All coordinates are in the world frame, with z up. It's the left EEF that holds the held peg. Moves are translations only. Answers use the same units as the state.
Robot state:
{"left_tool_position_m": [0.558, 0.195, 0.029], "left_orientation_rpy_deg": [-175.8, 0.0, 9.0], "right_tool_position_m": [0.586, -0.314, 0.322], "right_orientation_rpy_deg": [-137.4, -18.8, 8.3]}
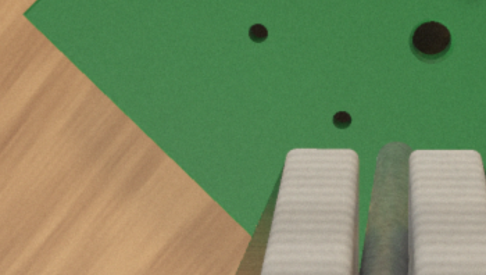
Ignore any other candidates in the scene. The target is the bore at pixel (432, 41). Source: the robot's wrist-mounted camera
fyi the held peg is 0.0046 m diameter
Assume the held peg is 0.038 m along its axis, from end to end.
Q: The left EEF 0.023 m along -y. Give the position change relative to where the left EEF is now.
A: [0.000, -0.023, 0.000]
